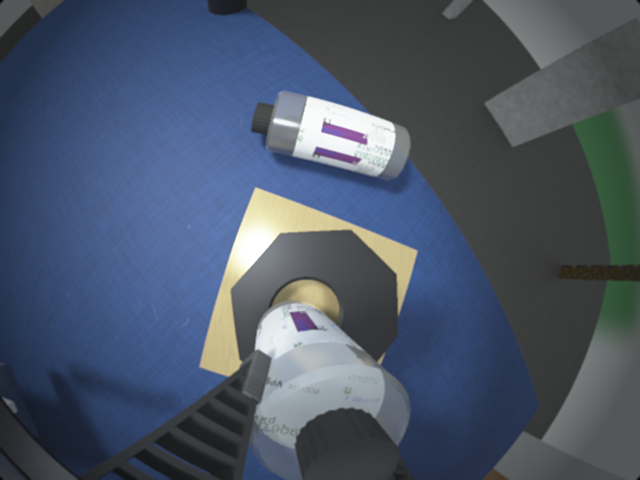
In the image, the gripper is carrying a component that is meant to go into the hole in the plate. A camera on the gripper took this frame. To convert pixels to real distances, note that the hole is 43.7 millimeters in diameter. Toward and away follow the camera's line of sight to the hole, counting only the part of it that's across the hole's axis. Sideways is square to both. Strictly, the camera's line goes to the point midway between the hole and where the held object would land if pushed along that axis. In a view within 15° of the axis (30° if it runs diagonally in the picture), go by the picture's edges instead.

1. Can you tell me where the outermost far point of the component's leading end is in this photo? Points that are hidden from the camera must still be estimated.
(309, 359)
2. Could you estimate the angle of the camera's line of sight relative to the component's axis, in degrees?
19
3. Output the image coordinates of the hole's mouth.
(306, 314)
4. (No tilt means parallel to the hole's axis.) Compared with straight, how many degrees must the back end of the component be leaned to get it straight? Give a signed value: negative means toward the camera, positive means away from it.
+2°
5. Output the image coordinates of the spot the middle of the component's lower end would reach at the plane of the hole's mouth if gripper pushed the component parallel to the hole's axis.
(291, 330)
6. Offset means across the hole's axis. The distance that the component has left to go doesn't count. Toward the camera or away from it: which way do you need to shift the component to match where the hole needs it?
Toward
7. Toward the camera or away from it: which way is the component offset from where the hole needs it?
Away
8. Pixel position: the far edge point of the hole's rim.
(322, 342)
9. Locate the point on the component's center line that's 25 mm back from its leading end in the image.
(299, 349)
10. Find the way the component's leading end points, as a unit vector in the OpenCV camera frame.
[-0.21, 0.07, 0.97]
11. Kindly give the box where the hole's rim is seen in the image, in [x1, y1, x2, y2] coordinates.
[271, 280, 340, 347]
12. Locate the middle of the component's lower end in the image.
(293, 334)
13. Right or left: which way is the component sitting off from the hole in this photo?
left
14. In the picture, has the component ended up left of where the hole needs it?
Yes
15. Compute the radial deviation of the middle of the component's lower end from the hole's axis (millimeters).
13.4
